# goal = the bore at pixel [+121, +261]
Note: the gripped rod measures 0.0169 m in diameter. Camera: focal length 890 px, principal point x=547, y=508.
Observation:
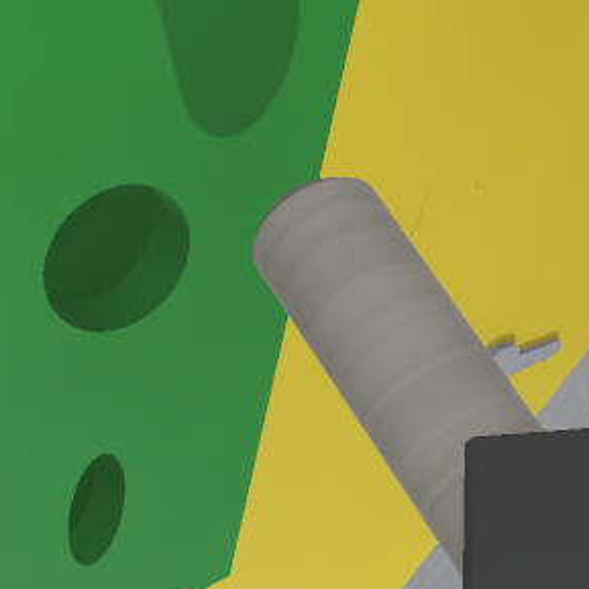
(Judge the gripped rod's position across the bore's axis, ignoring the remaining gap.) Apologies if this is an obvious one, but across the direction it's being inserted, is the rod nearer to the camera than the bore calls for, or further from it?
further
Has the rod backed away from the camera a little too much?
Yes
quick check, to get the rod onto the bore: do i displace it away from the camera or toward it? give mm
toward the camera, 7.2 mm
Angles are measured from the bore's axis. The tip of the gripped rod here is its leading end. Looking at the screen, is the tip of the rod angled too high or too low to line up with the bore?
Too high
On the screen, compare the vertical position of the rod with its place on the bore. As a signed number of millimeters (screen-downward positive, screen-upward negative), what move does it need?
+17.3 mm
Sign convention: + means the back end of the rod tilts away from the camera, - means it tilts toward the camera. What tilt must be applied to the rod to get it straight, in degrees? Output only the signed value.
-4
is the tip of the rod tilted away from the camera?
no
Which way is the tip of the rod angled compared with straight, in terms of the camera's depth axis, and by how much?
Toward the camera, 4°
